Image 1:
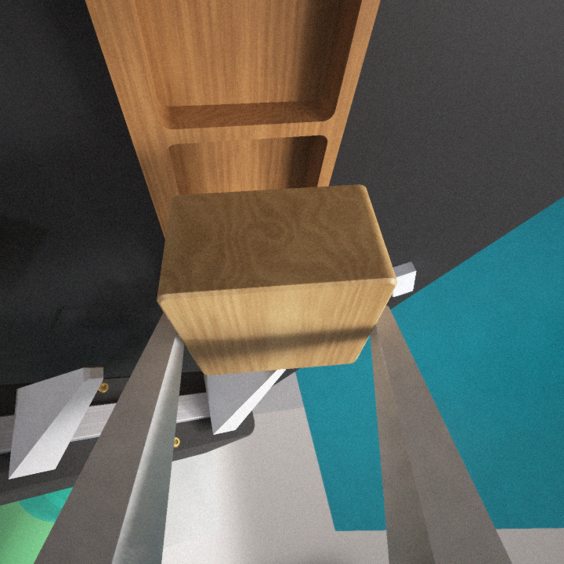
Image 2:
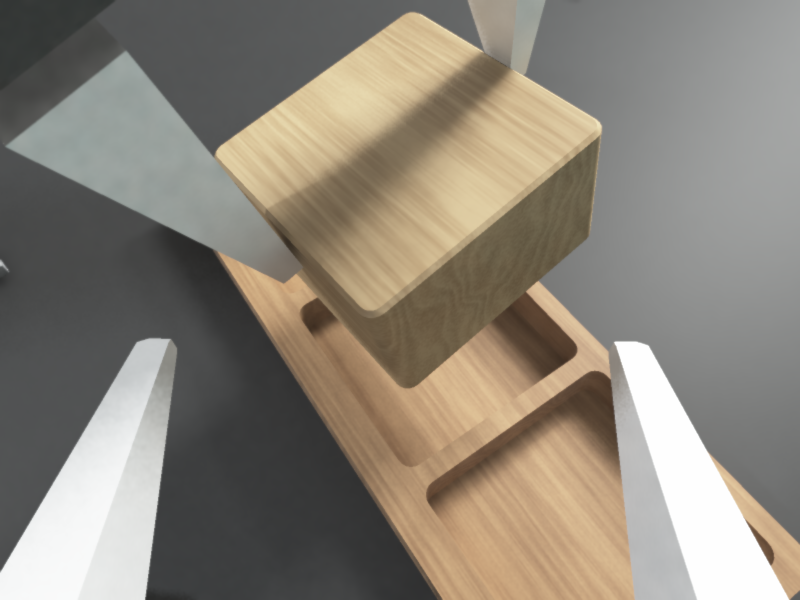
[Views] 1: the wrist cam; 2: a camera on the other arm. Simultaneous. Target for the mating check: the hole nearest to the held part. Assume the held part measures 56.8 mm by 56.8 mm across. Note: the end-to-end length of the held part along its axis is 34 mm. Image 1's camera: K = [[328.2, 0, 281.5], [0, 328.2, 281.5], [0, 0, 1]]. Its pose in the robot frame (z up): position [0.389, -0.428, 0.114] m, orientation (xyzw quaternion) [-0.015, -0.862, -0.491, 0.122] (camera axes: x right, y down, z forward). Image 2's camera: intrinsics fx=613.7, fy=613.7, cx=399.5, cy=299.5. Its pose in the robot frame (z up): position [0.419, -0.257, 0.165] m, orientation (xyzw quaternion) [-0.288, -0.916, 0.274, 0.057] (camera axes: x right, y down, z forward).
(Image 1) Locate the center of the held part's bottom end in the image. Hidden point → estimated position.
[272, 250]
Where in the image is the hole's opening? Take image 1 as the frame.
[250, 200]
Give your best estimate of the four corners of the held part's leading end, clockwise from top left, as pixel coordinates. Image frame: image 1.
[172, 195], [364, 184], [337, 286], [208, 295]
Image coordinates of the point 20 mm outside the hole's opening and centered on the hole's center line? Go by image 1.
[259, 237]
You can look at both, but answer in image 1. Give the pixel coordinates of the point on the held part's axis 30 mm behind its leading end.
[279, 327]
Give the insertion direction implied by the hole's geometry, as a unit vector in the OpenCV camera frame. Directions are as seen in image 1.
[-0.23, -0.84, 0.49]
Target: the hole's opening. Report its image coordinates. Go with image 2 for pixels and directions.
[434, 330]
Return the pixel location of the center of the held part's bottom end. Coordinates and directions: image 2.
[422, 238]
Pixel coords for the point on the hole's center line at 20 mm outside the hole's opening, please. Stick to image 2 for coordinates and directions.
[433, 291]
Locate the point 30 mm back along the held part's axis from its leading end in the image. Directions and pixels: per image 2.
[397, 153]
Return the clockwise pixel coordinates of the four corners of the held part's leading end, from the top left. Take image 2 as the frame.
[273, 243], [433, 120], [590, 233], [407, 390]
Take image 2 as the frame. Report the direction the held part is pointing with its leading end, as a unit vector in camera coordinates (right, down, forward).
[0.20, 0.49, 0.85]
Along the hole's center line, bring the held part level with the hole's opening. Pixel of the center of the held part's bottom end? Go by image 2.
[425, 308]
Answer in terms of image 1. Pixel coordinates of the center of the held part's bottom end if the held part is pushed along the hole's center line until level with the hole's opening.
[255, 186]
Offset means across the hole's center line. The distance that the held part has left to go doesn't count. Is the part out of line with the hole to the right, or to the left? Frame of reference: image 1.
right
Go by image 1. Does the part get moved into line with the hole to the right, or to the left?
left
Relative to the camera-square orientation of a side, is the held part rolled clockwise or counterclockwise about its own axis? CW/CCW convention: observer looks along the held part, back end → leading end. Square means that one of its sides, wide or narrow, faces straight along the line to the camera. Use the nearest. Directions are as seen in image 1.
Clockwise
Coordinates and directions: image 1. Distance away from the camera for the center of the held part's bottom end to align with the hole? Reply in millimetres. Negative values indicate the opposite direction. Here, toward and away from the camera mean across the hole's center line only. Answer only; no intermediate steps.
6.7
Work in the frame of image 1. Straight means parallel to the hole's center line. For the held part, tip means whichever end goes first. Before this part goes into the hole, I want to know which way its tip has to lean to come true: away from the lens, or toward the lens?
Toward the lens
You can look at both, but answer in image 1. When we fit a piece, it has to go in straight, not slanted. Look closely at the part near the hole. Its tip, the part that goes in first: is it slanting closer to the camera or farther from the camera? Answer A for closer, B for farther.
B
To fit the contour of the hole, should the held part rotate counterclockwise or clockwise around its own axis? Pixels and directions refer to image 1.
Clockwise
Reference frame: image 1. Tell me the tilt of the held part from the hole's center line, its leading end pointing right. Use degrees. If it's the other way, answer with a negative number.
8
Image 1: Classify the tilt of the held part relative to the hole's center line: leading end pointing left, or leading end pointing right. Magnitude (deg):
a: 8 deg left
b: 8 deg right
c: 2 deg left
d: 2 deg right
b
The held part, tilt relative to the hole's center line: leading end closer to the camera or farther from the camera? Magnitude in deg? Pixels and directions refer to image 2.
Farther, 3 deg
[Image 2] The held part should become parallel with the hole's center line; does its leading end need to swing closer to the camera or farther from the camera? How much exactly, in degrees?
Closer, 3 deg
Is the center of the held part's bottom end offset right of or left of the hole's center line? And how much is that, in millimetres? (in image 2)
Left, 2.4 mm
